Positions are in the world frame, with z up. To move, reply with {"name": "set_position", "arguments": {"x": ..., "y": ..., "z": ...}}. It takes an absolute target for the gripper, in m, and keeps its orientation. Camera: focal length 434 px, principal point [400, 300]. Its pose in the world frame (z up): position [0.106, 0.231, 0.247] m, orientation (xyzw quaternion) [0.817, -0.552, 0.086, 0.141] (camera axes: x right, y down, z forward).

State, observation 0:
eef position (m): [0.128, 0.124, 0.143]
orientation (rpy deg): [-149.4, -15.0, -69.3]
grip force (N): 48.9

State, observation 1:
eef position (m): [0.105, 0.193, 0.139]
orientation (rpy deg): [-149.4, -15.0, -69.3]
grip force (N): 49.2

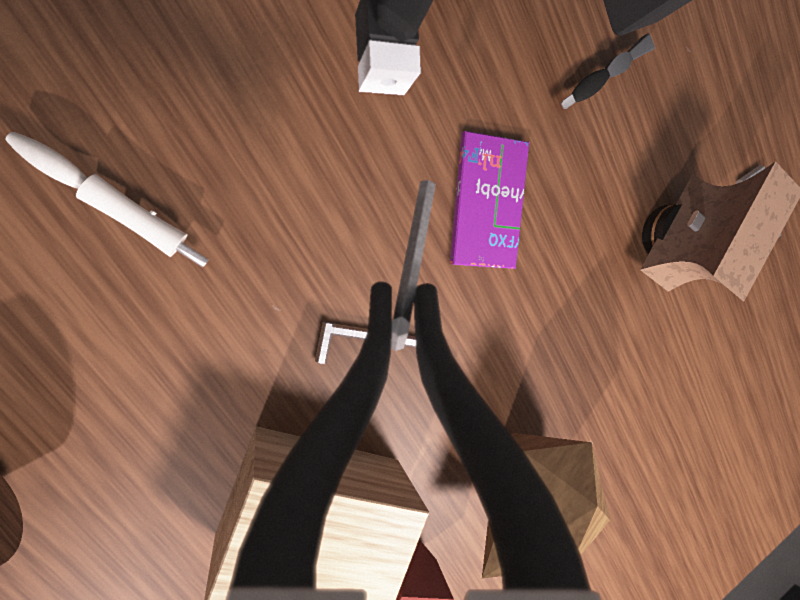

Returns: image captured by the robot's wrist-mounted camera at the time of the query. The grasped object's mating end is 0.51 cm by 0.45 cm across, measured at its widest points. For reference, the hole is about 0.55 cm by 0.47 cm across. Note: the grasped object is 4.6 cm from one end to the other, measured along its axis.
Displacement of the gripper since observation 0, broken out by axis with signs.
[-0.023, 0.069, -0.004]
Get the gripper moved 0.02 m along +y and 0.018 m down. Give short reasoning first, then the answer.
Now at [0.105, 0.193, 0.139]
Move by [0.000, 0.020, -0.018]
x: 0.105 + 0.000 = 0.105
y: 0.193 + 0.020 = 0.213
z: 0.139 - 0.018 = 0.121
Final answer: {"name": "set_position", "arguments": {"x": 0.105, "y": 0.213, "z": 0.121}}
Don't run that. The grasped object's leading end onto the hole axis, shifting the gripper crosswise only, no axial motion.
{"name": "set_position", "arguments": {"x": 0.101, "y": 0.200, "z": 0.133}}
